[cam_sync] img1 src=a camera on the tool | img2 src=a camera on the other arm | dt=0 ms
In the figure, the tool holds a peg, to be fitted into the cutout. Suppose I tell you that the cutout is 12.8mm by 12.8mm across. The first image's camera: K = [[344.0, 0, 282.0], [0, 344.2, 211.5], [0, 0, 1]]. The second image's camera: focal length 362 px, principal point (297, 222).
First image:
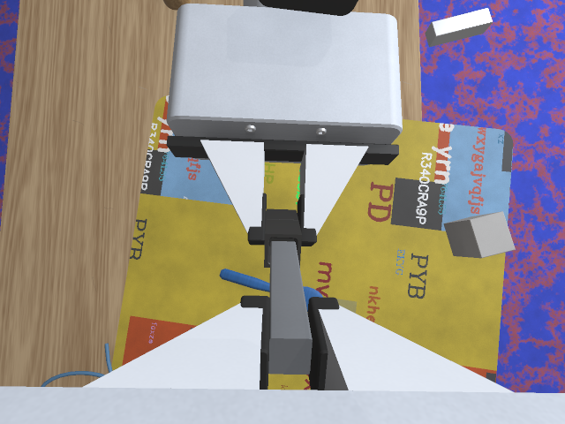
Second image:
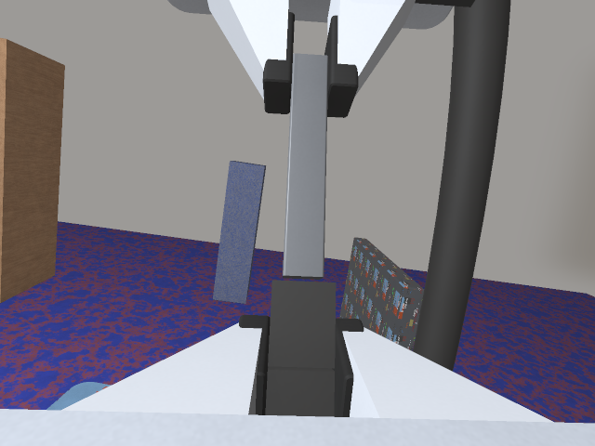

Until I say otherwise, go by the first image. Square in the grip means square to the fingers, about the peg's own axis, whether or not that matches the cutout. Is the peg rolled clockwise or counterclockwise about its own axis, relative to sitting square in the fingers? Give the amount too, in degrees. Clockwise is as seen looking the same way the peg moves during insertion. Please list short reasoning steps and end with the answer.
Across its leading end, its midline runs from (270, 252) to (295, 253)
Square in the fingers, that would run from (270, 252) to (295, 253)
So it's rolled about 0°
So: 0°
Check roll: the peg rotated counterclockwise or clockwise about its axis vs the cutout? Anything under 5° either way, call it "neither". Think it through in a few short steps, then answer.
Across its leading end, its midline runs from (270, 252) to (295, 253)
Matched to the cutout, that would run from (270, 252) to (295, 253)
So it's rolled about 0°
So: neither
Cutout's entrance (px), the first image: (282, 251)
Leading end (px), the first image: (282, 252)
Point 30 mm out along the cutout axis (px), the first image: (284, 283)
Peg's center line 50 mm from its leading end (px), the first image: (287, 316)
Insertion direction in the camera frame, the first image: [-0.03, -0.29, 0.96]
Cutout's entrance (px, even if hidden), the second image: (302, 282)
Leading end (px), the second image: (302, 277)
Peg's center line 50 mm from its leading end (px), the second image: (307, 117)
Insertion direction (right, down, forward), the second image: [-0.04, 0.98, -0.22]
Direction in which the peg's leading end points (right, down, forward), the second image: [-0.04, 0.98, -0.22]
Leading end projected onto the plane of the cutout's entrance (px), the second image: (302, 282)
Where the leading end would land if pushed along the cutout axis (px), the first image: (282, 251)
